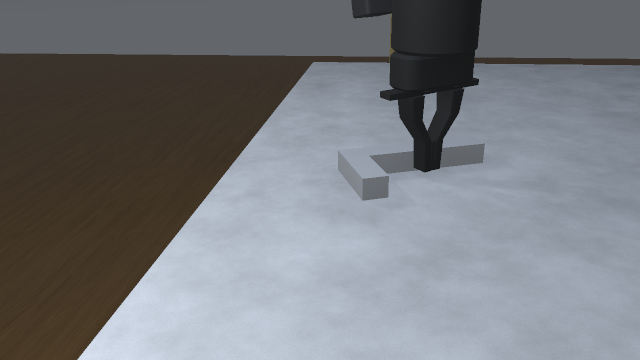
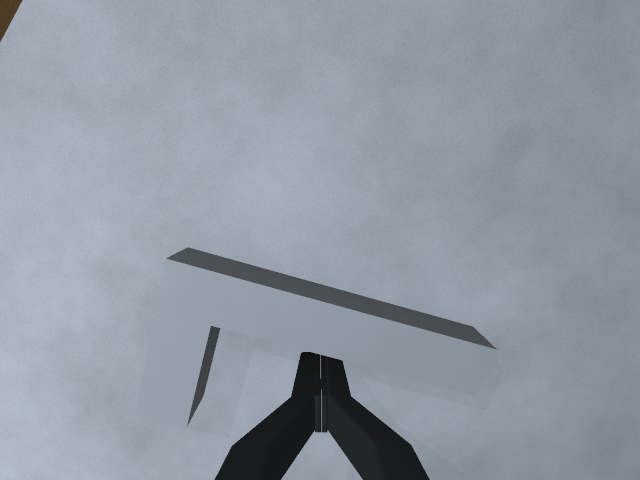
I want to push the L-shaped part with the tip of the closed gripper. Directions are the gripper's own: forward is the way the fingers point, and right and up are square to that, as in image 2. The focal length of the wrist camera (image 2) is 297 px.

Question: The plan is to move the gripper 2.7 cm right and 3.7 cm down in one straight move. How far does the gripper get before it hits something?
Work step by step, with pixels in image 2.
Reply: Path of the gripper's tip: (320, 367) to (374, 432)
Height above the table: 0.8 cm to 0.8 cm
Nothing is in the way.
Answer: All the way
